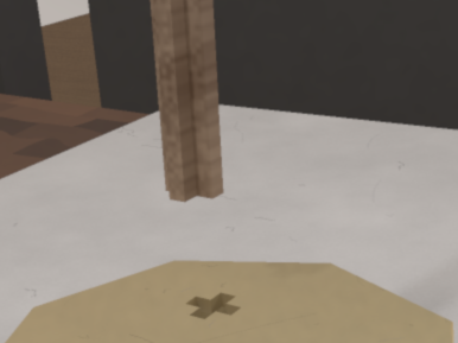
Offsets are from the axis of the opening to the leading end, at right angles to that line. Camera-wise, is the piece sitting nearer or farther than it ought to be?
nearer

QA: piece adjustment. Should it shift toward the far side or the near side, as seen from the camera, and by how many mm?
Far side, 1.4 mm

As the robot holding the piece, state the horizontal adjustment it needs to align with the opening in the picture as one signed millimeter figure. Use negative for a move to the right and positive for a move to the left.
-2.0 mm

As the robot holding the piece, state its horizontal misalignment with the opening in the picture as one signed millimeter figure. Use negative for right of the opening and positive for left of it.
+2.0 mm
